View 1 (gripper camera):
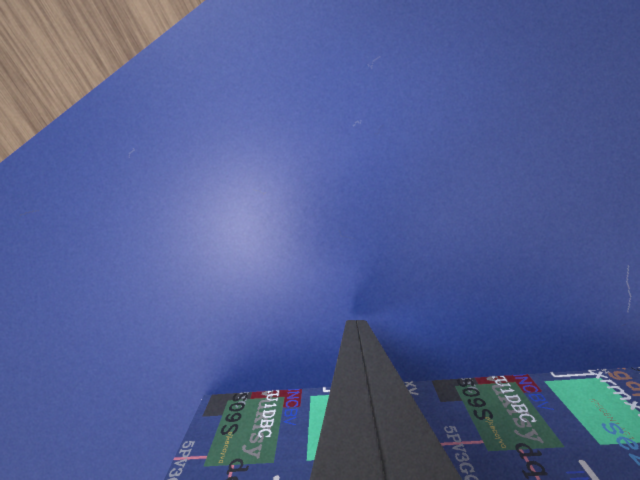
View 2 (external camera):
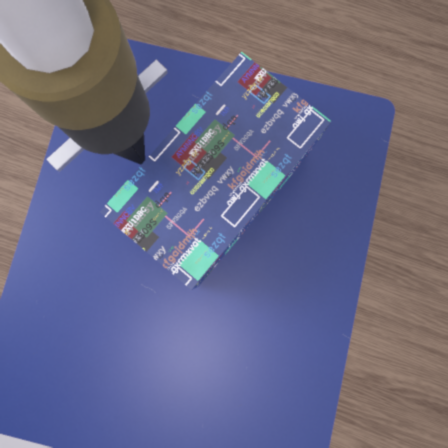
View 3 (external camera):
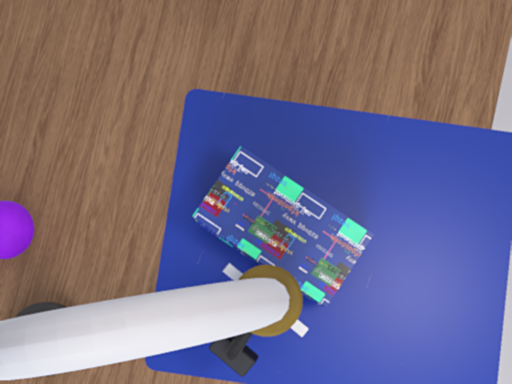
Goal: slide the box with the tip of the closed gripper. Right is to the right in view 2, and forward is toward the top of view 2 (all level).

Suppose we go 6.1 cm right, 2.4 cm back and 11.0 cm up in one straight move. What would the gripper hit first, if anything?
The box
